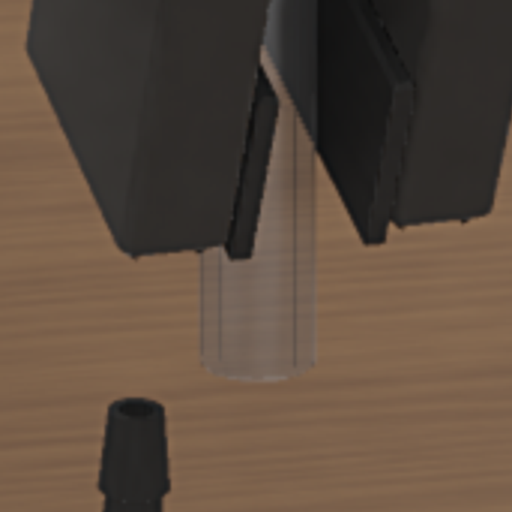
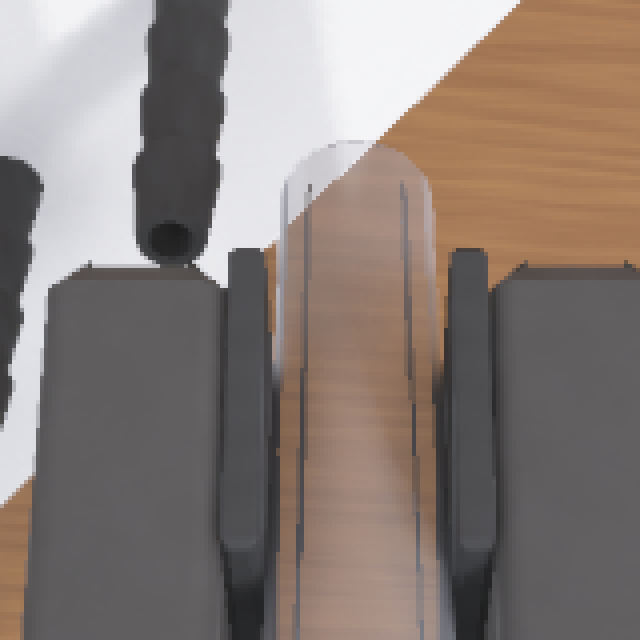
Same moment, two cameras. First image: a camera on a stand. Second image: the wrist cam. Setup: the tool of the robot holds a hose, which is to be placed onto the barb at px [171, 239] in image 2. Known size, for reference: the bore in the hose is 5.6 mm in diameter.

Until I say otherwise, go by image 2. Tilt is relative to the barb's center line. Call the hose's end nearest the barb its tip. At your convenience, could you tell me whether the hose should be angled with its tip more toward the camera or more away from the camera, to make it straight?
Toward

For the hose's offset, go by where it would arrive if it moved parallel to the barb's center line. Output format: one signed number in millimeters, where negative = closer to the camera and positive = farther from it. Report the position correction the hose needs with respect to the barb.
4.0

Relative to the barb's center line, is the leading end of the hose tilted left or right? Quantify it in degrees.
0°
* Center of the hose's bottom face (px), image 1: [257, 364]
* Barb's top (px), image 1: [136, 409]
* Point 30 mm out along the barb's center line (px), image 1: [149, 13]
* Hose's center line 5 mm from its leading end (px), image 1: [257, 297]
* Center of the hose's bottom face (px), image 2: [356, 202]
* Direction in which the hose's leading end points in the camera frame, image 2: [0.00, -0.58, 0.82]
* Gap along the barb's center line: 0.8 mm
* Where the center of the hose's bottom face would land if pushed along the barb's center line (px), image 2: [356, 193]
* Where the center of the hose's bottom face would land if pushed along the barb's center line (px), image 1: [257, 373]

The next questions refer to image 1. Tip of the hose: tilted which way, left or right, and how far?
2° to the right
